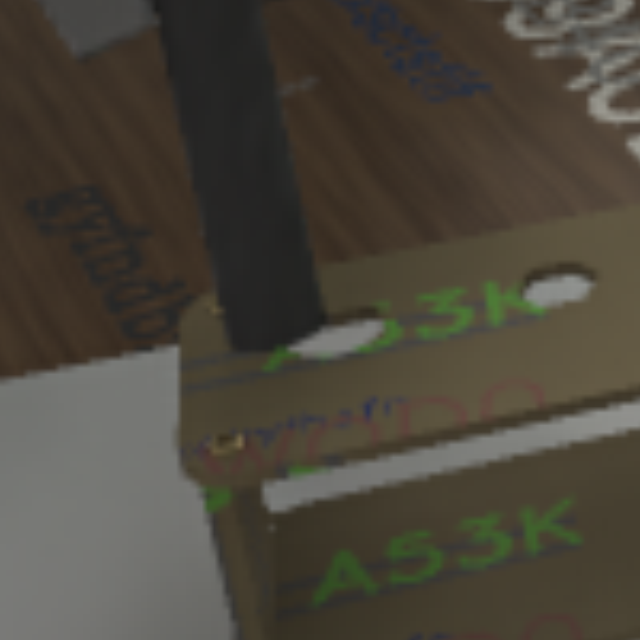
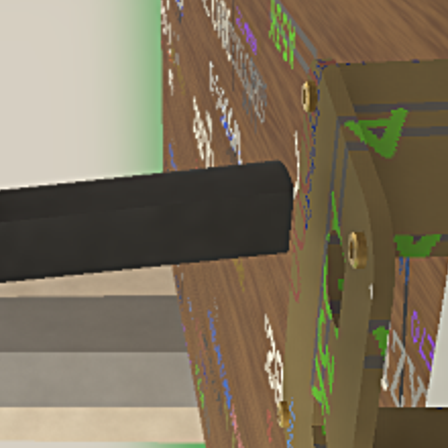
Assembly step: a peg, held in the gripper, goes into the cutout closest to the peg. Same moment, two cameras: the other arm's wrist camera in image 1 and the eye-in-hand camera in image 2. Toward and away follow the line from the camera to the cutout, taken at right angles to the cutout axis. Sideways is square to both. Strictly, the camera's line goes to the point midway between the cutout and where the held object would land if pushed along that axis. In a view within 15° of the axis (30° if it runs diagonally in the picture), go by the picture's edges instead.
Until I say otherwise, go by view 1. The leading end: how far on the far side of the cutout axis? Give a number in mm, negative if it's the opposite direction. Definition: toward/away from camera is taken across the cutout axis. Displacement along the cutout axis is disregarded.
-6.2
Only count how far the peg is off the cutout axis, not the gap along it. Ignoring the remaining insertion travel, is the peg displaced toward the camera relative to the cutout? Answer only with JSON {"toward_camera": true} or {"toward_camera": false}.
{"toward_camera": true}
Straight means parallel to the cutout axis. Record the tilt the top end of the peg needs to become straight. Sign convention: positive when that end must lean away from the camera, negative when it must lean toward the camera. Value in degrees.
-9°
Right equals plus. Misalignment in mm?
-6.6 mm
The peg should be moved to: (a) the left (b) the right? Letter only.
b
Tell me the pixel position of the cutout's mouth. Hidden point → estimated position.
[335, 328]
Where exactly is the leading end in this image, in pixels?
[277, 330]
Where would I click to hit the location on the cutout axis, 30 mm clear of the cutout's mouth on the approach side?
[294, 121]
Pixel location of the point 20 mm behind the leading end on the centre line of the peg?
[244, 179]
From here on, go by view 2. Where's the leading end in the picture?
[282, 206]
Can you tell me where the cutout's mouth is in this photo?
[336, 279]
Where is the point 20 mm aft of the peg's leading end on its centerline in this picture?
[119, 223]
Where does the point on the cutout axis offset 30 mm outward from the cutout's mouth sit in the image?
[81, 283]
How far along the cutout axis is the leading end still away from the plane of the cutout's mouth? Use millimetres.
5.5 mm
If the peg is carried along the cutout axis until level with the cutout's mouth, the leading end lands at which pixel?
[330, 205]
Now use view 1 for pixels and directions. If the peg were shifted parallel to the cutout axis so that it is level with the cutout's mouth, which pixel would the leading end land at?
[284, 368]
